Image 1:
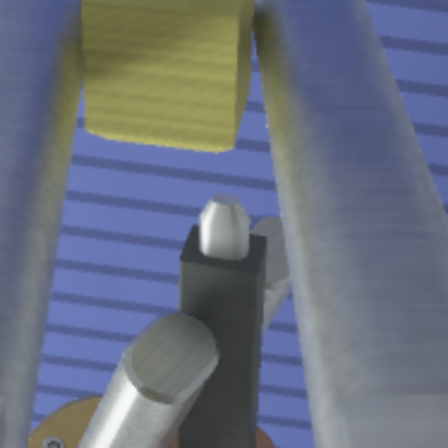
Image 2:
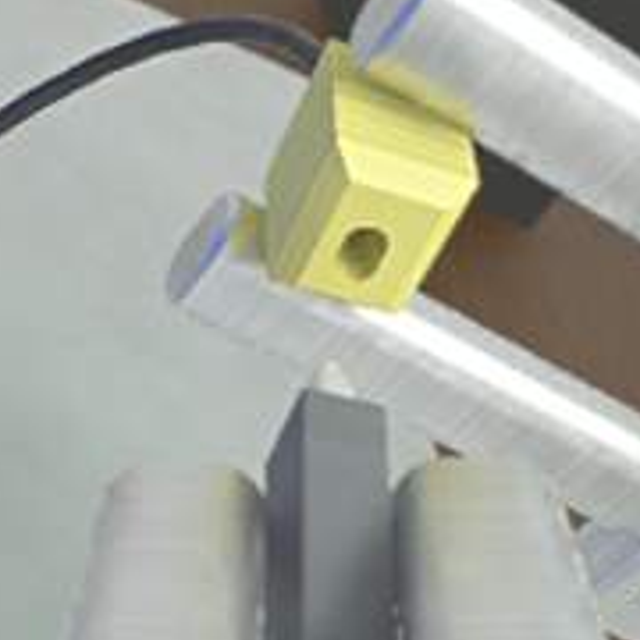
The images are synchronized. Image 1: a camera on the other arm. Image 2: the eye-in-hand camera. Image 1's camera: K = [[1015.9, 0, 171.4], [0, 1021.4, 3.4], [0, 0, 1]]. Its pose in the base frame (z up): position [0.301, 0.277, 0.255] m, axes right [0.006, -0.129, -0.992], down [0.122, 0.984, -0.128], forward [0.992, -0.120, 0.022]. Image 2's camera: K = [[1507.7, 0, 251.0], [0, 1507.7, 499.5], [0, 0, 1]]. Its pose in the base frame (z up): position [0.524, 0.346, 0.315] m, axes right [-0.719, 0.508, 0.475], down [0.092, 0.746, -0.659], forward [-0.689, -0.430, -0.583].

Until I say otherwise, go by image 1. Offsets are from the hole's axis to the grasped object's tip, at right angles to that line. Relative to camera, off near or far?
Far
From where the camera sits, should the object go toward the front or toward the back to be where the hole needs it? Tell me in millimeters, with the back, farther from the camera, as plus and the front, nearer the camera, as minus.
-0.9 mm
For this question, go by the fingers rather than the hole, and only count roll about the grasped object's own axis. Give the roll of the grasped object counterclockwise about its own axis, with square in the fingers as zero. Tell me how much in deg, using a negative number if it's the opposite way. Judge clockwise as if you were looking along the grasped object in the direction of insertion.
-21
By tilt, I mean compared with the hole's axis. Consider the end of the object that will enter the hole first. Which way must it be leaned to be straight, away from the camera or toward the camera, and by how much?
Away from the camera, 2°
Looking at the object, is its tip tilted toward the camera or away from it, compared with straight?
toward
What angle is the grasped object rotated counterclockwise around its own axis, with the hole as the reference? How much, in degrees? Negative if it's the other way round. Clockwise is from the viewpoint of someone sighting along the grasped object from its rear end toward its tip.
3
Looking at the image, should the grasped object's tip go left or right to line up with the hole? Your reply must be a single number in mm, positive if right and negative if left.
-5.6
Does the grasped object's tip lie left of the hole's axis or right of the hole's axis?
right
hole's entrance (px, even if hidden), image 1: [180, 123]
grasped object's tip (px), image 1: [225, 199]
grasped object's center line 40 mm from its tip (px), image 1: [218, 433]
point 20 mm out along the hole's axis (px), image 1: [178, 261]
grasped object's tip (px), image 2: [323, 375]
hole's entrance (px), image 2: [360, 255]
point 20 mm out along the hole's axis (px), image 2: [374, 412]
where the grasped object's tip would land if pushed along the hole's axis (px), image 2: [318, 292]
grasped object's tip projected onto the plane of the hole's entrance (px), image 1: [228, 121]
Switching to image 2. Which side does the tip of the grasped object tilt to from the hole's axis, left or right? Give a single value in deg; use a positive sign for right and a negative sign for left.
2
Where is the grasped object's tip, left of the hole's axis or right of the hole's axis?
left
